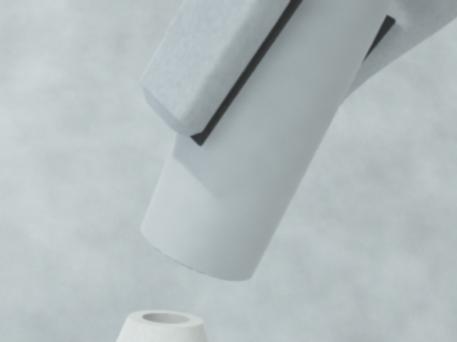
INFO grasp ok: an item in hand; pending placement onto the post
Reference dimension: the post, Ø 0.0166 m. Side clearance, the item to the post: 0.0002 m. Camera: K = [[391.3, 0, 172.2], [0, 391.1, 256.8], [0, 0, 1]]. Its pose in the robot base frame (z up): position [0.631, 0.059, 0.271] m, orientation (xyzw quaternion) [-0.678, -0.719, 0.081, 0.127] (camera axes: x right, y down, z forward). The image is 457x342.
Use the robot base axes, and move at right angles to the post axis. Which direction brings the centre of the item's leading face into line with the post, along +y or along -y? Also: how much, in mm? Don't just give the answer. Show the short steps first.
Move right ≈ -4.7 mm, along [0.03, 1.00, 0.08]
Move farther from the camera ≈ -6.5 mm, along [-0.35, 0.08, -0.93]
y: -4.7 × 1.0 + -6.5 × 0.08 = -5.2 mm
Final answer: 5.2 mm -y
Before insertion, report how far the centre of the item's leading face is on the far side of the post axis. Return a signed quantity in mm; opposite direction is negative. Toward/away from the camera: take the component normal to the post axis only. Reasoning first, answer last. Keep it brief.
Leading end at x=197, y=250, post at x=165, y=317
Gap along the axis ≈ 11.8 mm
Pushed straight on, it lands at x=192, y=312
Its miss has a component of 7.4 px farther from the camera
Scale that way ≈ 1.13 px/mm
Offset = 7.4 / 1.13 = 6.5 mm
Final answer: 6.5
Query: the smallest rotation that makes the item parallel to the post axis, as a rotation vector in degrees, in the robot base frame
[6, -17, 16]
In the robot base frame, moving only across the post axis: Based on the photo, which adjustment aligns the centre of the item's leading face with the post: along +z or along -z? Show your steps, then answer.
Move right ≈ -4.7 mm, along [0.03, 1.00, 0.08]
Move farther from the camera ≈ -6.5 mm, along [-0.35, 0.08, -0.93]
z: -4.7 × 0.08 + -6.5 × -0.93 = 5.7 mm
Final answer: +z
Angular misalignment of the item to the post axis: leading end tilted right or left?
Left
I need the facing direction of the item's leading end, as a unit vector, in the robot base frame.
[0.75, -0.29, -0.59]
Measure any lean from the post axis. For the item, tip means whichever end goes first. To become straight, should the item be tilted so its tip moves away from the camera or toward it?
It should be tilted so its tip moves toward the camera.
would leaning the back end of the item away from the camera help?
yes
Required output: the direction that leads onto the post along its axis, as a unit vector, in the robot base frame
[0.94, 0.00, -0.35]
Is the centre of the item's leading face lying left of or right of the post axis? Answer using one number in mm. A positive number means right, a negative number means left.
4.7
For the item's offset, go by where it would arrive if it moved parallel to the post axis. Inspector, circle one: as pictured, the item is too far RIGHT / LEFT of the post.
Right
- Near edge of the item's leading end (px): x=191, y=270
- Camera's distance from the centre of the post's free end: 6.8 cm
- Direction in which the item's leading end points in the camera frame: [-0.37, 0.87, 0.33]
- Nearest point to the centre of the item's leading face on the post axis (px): x=170, y=249
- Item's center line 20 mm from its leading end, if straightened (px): x=205, y=141
